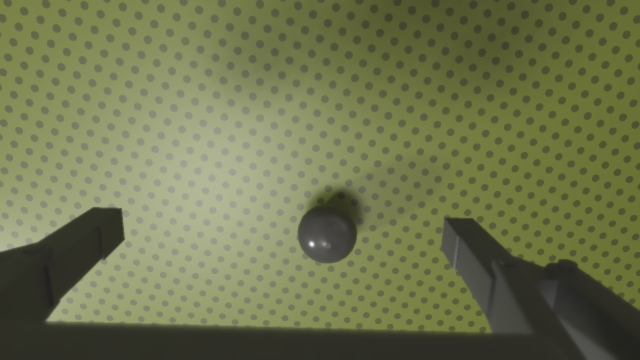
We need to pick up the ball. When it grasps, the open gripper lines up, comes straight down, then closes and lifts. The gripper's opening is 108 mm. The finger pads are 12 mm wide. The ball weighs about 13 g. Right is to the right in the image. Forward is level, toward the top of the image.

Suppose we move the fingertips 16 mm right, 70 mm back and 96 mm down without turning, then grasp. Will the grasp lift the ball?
No.
